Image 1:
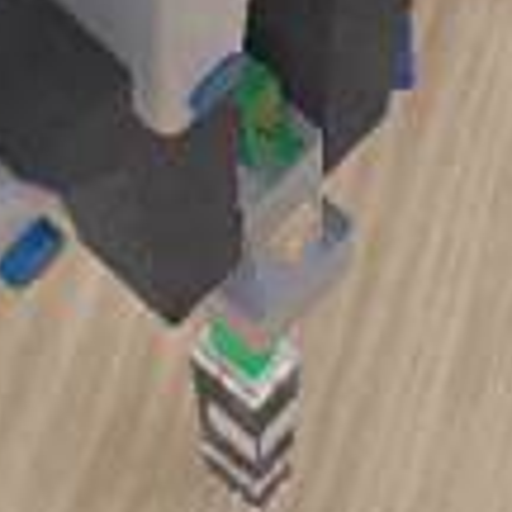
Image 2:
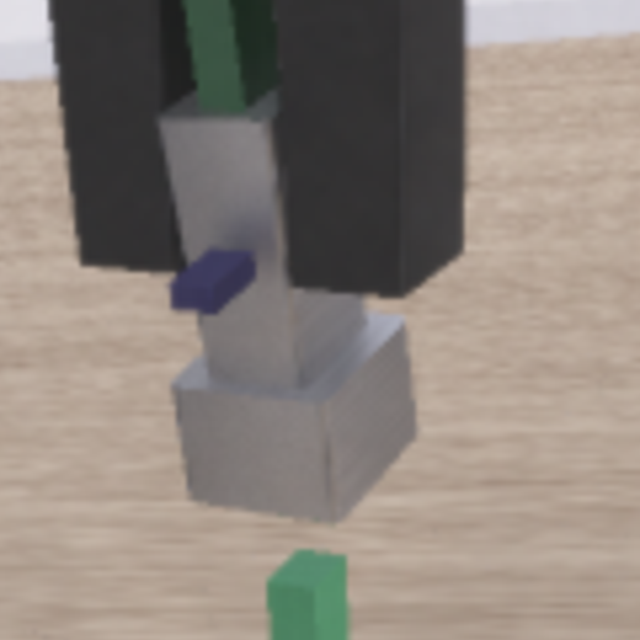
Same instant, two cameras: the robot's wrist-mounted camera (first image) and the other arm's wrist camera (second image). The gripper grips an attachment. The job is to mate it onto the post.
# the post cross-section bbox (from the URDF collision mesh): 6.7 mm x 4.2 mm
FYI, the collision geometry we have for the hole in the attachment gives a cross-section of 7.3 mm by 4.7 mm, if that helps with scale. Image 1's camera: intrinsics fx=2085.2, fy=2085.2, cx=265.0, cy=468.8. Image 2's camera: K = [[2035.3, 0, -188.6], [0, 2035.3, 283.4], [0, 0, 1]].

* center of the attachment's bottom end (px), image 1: (251, 259)
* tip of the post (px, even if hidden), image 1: (240, 273)
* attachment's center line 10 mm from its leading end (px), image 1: (244, 222)
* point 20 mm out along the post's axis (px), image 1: (237, 219)
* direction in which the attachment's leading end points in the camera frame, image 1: [0.06, 0.25, 0.97]
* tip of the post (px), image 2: (306, 568)
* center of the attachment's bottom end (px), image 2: (304, 468)
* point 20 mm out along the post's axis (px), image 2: (293, 344)
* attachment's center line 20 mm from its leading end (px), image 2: (274, 247)
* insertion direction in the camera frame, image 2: [0.12, 0.95, 0.30]
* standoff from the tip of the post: 8.5 mm
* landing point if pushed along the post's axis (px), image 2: (310, 560)
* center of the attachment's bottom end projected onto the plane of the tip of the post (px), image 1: (252, 280)
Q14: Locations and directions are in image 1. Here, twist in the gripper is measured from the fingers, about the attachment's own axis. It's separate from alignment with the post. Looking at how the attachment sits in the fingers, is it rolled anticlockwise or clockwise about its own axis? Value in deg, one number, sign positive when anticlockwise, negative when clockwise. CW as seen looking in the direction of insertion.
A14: 0
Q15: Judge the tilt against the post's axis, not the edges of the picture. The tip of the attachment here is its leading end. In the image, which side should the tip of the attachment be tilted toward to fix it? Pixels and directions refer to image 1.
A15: Left
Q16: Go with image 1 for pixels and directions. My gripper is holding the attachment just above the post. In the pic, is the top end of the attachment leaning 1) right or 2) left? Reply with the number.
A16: 2
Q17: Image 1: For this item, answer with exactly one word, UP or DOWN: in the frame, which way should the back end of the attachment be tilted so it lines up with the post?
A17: DOWN
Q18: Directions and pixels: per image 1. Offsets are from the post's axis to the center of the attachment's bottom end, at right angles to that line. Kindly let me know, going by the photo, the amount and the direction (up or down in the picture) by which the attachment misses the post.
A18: Down, 0.7 mm
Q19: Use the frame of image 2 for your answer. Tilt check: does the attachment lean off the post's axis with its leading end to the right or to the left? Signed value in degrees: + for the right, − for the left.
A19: 4
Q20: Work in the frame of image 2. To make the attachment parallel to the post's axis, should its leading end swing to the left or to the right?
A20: left
